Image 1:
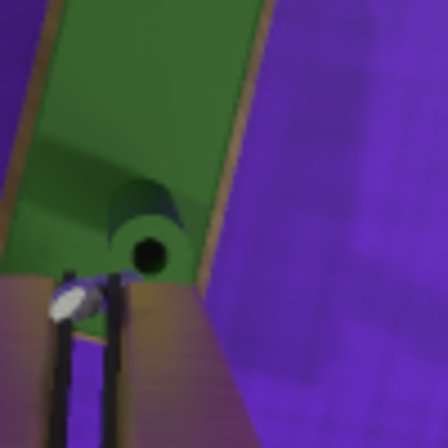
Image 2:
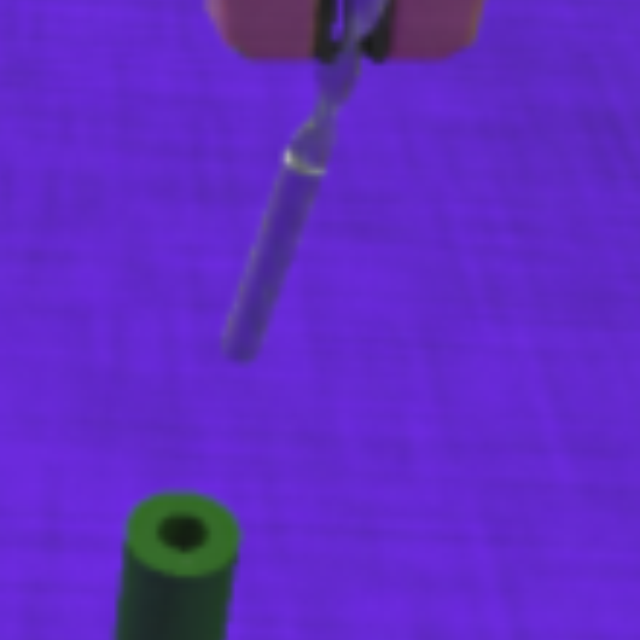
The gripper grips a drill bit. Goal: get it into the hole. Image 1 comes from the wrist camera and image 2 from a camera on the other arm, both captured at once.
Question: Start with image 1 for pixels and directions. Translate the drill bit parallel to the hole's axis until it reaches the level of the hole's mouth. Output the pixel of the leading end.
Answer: x=126, y=257
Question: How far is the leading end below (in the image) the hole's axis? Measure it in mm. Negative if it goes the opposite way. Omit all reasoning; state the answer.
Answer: +0.1
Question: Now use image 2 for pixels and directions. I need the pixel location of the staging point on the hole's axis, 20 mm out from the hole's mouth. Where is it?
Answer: x=202, y=376
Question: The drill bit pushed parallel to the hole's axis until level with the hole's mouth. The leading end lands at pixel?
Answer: x=214, y=529
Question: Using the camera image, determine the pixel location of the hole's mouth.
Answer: x=183, y=532
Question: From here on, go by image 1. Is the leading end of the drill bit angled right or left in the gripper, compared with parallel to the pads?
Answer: right
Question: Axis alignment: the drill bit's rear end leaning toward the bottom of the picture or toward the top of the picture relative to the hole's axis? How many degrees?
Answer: 8° up
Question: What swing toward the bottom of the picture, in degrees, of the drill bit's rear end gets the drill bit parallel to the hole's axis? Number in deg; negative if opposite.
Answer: +8
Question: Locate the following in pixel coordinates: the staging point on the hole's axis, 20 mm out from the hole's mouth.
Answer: x=154, y=281
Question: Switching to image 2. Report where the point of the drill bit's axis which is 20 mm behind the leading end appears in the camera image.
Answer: x=292, y=197
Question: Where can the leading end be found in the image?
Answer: x=238, y=350
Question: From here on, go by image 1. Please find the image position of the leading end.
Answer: x=129, y=286
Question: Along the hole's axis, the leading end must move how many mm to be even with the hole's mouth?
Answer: 22.8 mm
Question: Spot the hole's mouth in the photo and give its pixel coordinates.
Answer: x=149, y=256
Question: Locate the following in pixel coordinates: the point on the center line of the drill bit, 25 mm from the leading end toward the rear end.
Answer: x=106, y=292
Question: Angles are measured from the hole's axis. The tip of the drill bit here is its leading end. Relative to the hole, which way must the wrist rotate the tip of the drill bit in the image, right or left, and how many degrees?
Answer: Left, 6 degrees
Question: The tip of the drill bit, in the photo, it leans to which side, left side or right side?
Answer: right
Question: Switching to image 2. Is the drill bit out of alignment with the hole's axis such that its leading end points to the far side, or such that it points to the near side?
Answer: far side
